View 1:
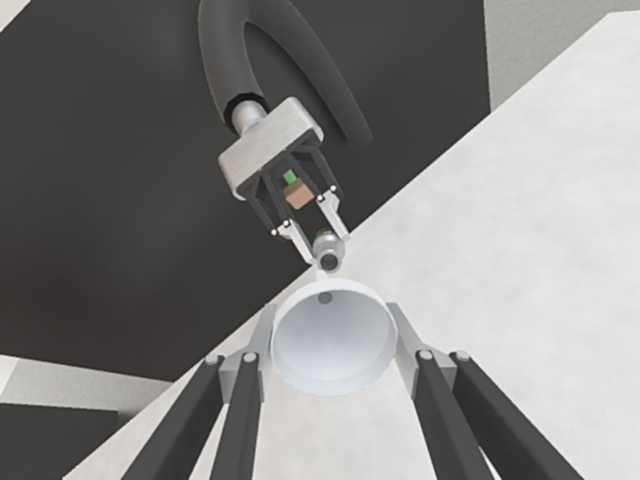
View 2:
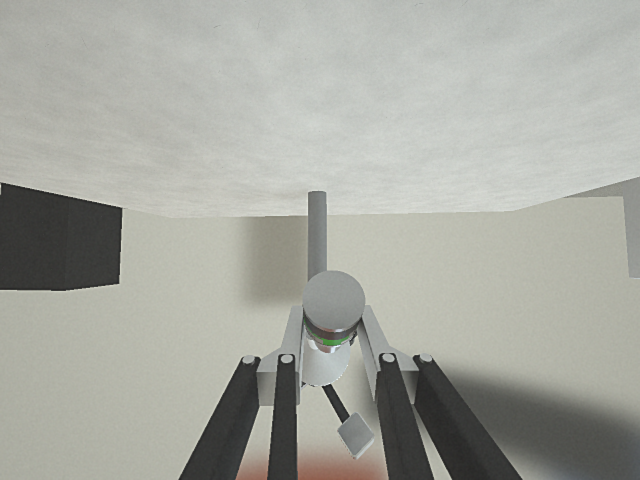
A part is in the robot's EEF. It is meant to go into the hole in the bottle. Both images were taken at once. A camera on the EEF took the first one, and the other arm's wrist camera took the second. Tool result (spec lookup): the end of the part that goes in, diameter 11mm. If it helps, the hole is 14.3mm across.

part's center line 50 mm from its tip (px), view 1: [327, 309]
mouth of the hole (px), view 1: [329, 262]
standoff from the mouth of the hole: 2.5 mm
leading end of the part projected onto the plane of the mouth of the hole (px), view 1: [320, 274]
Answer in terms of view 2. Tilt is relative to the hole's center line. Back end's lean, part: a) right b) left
a
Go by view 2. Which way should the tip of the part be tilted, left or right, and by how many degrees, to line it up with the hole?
Right, 3.7 degrees
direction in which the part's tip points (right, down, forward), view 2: [-0.05, -0.51, -0.86]
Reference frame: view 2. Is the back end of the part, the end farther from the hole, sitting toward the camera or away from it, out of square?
Away from it
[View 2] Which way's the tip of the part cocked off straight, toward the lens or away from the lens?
Toward
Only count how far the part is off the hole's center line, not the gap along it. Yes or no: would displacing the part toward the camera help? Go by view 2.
Yes
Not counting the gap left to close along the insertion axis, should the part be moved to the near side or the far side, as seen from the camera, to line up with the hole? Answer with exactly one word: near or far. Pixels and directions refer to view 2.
near
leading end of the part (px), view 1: [320, 275]
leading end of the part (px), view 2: [311, 333]
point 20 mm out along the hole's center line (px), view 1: [329, 271]
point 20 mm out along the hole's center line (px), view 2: [327, 345]
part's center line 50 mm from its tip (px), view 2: [316, 345]
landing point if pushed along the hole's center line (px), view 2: [311, 332]
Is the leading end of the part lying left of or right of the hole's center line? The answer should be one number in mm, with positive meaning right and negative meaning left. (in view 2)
-11.6
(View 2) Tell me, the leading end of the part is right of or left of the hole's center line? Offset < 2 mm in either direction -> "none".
left
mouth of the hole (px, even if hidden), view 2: [328, 337]
